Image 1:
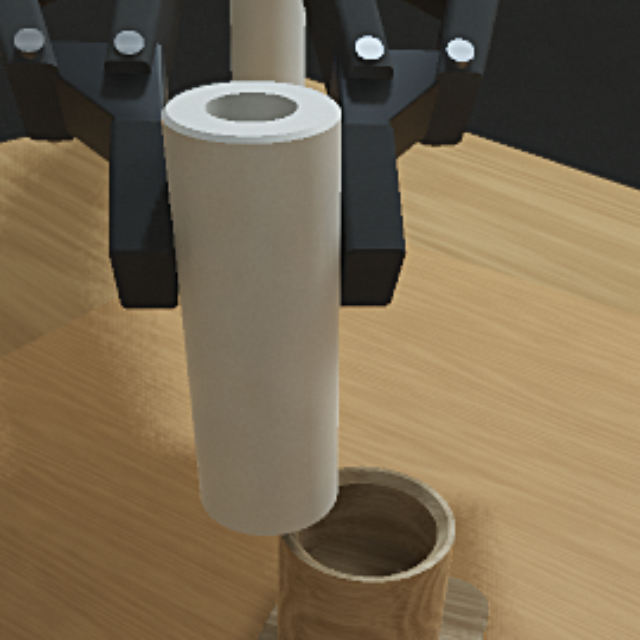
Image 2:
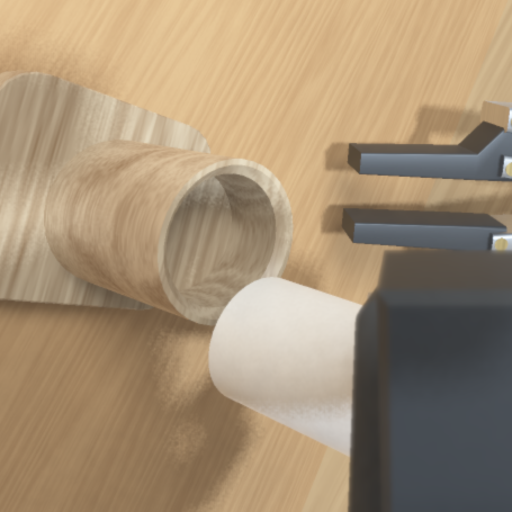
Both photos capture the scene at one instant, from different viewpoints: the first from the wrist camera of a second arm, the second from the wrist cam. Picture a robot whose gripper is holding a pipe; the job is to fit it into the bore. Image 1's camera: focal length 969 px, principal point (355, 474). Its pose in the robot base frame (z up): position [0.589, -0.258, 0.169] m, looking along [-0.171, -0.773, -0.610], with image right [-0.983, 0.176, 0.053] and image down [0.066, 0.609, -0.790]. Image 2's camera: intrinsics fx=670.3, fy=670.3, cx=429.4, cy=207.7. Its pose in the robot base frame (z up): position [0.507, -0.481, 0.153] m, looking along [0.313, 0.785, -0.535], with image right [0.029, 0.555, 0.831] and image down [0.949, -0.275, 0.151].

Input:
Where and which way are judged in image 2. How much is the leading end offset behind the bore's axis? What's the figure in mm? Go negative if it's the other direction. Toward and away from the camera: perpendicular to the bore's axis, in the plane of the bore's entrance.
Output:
9
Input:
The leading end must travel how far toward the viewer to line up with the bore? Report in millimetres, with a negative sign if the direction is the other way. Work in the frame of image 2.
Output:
9
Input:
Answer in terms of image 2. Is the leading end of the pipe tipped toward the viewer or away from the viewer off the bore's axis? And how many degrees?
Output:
1 deg toward
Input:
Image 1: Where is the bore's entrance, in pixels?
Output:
(367, 519)
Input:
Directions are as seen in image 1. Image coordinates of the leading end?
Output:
(269, 490)
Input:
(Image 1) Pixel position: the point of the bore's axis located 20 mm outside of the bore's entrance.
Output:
(373, 436)
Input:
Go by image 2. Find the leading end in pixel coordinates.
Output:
(259, 338)
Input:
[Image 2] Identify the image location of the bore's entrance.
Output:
(232, 242)
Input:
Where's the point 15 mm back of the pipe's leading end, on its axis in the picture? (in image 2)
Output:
(314, 360)
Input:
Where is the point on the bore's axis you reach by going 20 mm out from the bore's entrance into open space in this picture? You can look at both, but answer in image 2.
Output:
(303, 261)
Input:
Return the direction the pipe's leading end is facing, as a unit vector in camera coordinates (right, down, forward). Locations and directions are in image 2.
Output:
[-0.83, -0.18, 0.52]
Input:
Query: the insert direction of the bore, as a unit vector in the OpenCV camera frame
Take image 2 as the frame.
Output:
[-0.83, -0.15, 0.53]
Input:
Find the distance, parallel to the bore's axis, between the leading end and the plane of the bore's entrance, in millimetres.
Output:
7 mm
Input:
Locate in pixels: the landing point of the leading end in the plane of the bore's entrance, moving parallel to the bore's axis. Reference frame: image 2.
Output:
(235, 329)
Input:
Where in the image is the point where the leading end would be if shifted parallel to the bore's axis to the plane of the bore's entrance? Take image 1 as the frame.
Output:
(269, 520)
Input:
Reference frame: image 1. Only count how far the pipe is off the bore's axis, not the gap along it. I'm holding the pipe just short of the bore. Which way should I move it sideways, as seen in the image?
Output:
Right.
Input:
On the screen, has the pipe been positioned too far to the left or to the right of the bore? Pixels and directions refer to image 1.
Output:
It has been positioned too far to the left.
